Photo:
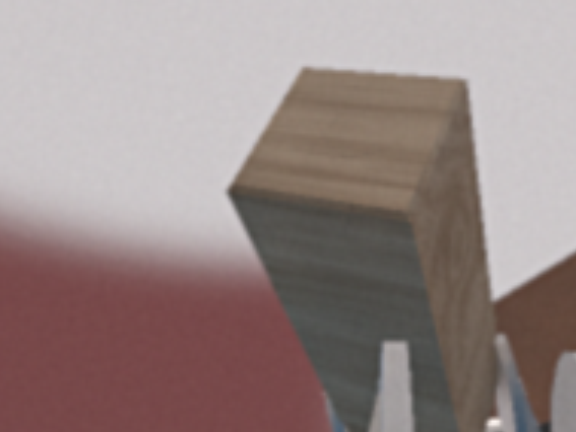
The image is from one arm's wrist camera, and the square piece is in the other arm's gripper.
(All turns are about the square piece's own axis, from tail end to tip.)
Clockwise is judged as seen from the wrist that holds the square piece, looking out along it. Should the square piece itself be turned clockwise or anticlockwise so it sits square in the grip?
Clockwise
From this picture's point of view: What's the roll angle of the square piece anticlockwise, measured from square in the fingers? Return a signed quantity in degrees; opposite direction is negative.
-29
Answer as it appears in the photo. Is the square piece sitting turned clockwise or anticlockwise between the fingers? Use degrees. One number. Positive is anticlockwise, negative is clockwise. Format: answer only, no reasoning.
-29
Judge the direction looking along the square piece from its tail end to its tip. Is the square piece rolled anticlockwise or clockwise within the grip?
Anticlockwise
